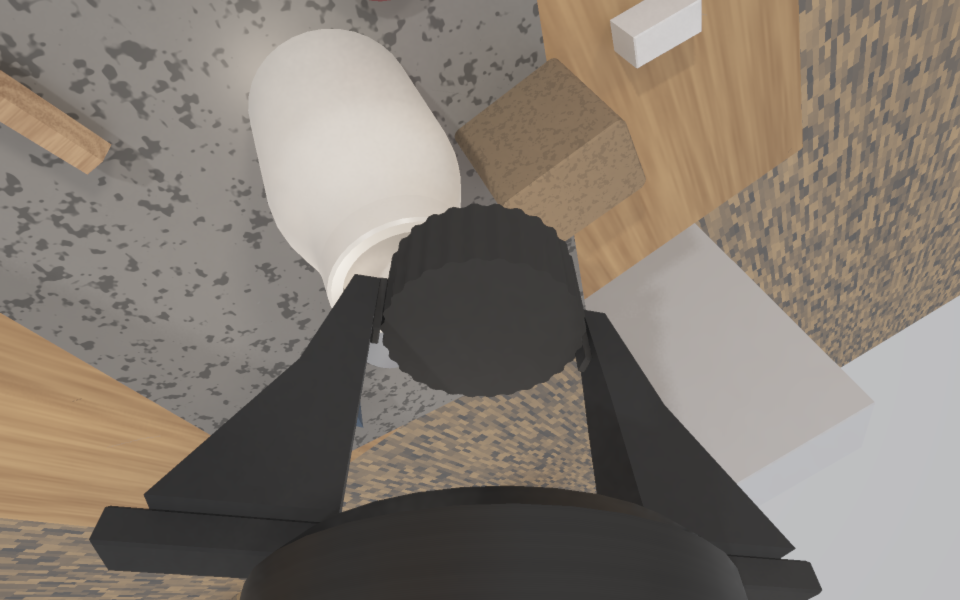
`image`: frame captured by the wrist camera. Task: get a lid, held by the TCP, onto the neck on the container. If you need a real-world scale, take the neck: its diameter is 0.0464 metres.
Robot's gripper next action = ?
Swing the lid's tail end 19 deg right and 10 deg to the far side, pivoting on its leading end. Move the lid 19.6 mm left and 2.2 mm to the far side. Then push it straight on.
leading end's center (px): [481, 280]
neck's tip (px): [407, 281]
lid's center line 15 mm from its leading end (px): [483, 319]
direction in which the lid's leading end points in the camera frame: [-0.02, -0.69, 0.72]
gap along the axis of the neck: 14.0 mm
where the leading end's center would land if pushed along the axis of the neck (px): [464, 248]
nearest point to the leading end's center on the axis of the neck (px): [421, 315]
